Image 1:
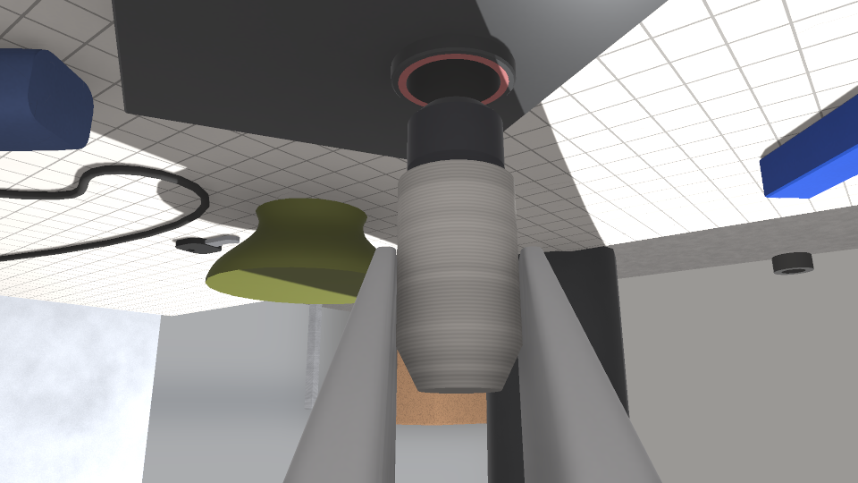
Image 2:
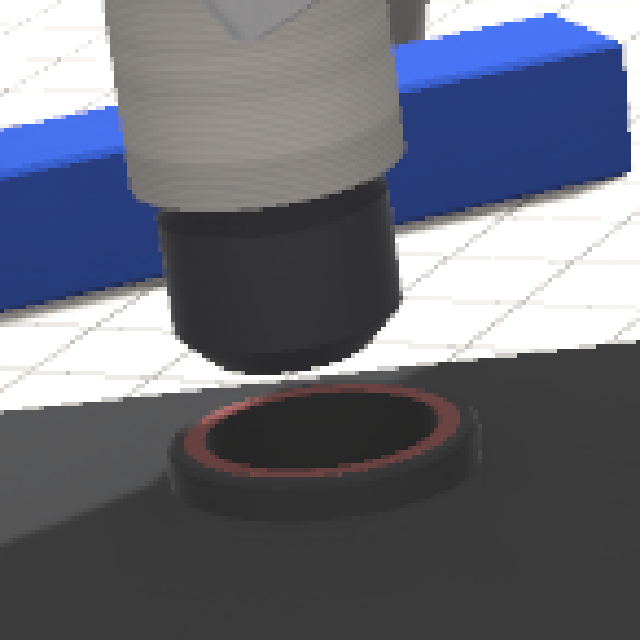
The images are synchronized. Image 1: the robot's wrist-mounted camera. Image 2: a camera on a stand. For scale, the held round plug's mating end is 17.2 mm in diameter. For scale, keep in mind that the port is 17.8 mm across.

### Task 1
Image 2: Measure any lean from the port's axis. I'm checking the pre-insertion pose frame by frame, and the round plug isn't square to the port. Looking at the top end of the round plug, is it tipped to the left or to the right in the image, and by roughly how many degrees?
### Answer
To the left, about 2°
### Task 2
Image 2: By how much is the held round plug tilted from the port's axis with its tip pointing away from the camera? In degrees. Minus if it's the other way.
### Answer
1
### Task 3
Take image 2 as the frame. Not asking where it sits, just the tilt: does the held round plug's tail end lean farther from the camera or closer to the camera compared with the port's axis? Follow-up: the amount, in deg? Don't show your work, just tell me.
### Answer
Closer, 1°
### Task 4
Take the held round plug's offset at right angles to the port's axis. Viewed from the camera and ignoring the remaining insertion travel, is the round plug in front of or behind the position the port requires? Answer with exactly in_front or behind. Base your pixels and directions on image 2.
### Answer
in_front
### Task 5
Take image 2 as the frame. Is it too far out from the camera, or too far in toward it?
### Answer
Too far in toward the camera, 0.6 mm.
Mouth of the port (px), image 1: (453, 84)
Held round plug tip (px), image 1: (454, 113)
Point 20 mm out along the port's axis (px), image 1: (454, 184)
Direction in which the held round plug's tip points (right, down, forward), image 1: [0.00, -0.95, 0.30]
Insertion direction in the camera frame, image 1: [0.00, -0.97, 0.26]
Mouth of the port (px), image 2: (321, 430)
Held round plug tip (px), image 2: (292, 346)
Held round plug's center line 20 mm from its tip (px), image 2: (256, 87)
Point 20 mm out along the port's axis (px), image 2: (298, 172)
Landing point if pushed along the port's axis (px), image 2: (300, 435)
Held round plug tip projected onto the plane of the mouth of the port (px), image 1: (454, 79)
